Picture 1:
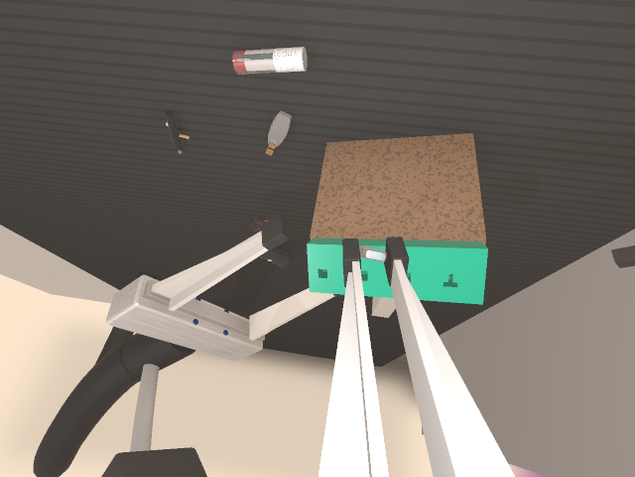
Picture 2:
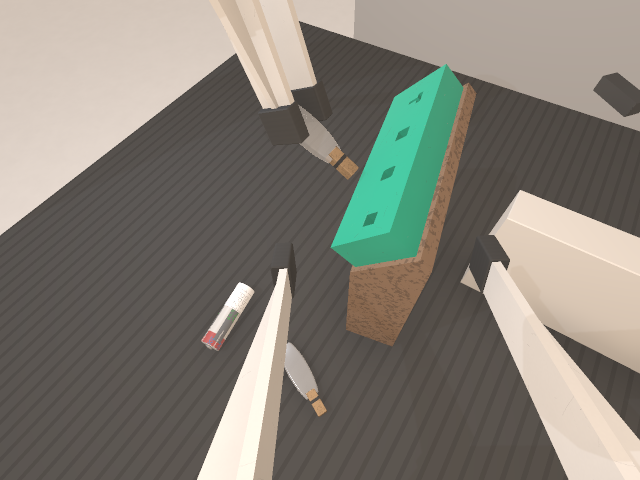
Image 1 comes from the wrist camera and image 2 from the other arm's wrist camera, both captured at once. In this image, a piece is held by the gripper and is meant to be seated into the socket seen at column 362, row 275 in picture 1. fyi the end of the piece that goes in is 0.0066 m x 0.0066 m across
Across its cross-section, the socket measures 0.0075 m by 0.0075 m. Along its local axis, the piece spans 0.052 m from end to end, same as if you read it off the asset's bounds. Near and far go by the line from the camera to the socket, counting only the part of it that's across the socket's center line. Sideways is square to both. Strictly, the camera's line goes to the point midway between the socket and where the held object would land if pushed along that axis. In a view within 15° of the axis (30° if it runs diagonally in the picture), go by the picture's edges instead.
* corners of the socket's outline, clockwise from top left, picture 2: (384, 170), (395, 165), (391, 176), (379, 181)

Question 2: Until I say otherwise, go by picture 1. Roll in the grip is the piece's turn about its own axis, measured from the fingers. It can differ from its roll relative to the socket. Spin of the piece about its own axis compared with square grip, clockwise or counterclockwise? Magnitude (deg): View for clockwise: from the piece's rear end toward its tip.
clockwise, 13°

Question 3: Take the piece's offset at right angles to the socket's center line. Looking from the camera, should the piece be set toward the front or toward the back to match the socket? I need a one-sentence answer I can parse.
It should be set toward the back.

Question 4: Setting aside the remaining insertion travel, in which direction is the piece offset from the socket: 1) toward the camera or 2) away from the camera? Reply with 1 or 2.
1
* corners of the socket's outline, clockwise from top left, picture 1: (356, 270), (367, 271), (367, 281), (357, 280)
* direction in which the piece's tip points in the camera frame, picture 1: [0.06, 0.00, 1.00]

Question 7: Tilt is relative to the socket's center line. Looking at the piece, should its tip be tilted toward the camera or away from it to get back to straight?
toward

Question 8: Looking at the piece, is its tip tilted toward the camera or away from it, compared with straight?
away
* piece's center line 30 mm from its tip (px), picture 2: (310, 134)
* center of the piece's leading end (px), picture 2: (353, 173)
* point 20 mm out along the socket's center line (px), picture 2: (360, 145)
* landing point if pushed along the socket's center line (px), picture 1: (366, 248)
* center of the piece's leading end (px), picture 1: (365, 251)
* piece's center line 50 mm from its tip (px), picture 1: (375, 255)
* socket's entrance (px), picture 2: (387, 173)
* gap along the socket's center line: 6 mm
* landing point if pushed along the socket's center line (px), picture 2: (361, 181)
